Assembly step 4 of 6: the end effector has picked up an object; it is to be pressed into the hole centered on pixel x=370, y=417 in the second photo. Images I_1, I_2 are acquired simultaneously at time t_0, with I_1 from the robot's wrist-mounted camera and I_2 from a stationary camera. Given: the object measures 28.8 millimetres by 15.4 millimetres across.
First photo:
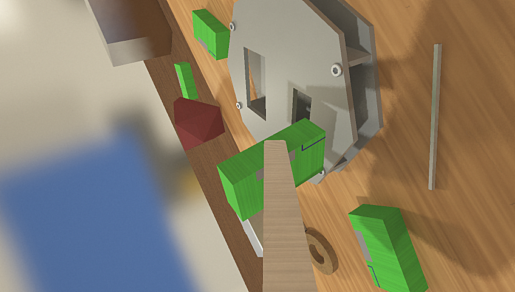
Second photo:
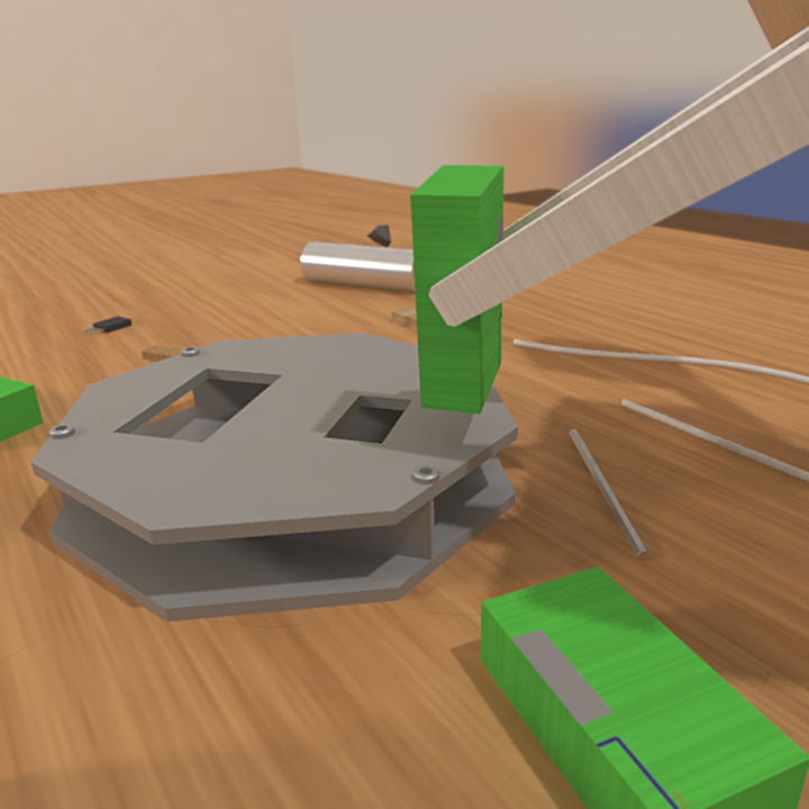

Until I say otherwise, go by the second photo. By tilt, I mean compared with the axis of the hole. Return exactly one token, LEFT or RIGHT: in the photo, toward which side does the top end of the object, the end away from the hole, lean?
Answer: LEFT
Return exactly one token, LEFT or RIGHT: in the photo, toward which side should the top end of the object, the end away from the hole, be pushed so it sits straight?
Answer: RIGHT
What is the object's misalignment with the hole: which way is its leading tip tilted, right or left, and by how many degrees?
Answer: Right, 2 degrees
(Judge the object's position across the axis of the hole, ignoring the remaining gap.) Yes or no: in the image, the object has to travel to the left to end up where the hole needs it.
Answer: Yes
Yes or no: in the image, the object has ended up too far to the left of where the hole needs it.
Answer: No
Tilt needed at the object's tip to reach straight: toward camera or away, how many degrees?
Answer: Toward, 6°
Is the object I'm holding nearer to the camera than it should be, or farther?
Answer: It's nearer than it should be.
